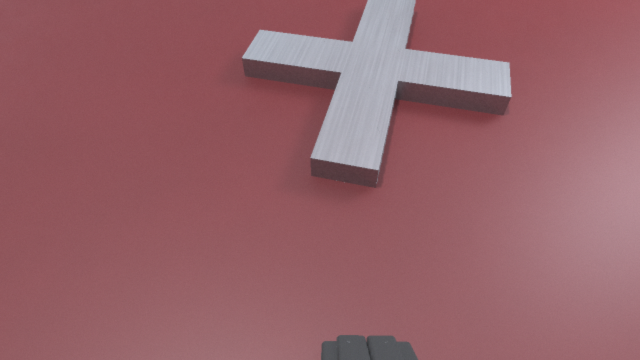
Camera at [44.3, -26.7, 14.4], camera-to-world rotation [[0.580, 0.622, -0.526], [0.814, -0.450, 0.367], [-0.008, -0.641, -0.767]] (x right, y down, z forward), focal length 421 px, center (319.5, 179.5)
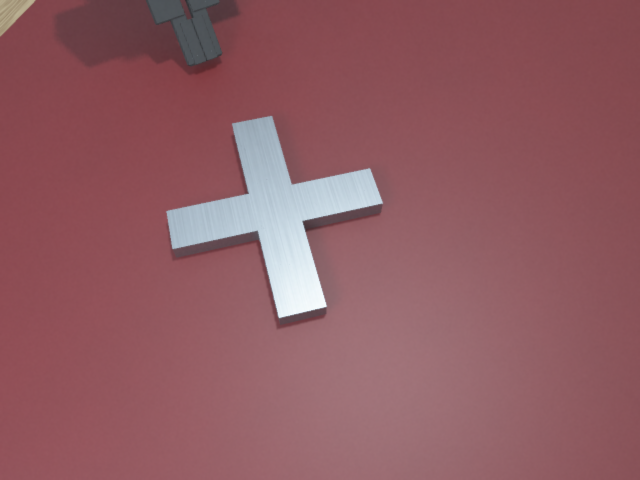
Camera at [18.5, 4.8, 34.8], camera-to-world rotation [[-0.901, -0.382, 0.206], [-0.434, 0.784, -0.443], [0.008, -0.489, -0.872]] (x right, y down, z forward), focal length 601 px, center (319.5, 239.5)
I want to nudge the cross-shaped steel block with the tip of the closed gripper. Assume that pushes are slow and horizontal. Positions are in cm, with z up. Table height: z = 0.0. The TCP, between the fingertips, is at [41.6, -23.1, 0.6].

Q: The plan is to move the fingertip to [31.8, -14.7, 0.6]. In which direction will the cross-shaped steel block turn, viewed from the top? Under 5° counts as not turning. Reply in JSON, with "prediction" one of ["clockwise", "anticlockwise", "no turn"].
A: {"prediction": "no turn"}
